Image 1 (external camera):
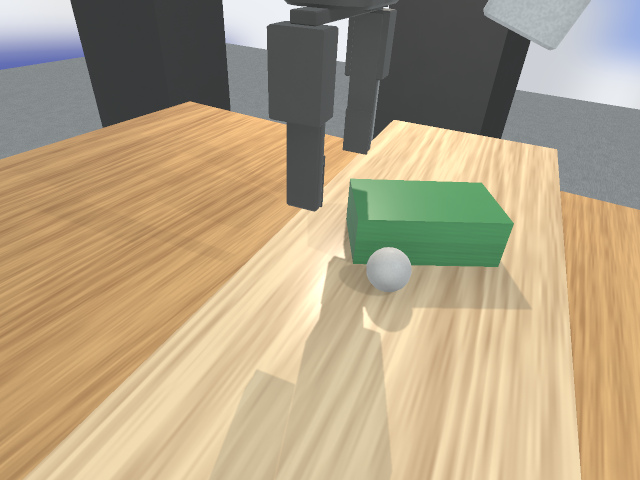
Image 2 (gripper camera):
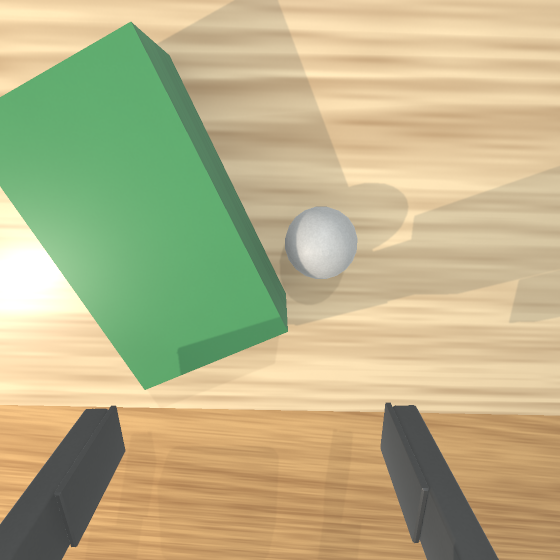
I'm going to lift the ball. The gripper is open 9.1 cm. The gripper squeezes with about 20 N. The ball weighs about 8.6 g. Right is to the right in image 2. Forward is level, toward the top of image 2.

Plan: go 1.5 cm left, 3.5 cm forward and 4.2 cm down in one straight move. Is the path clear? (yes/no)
no
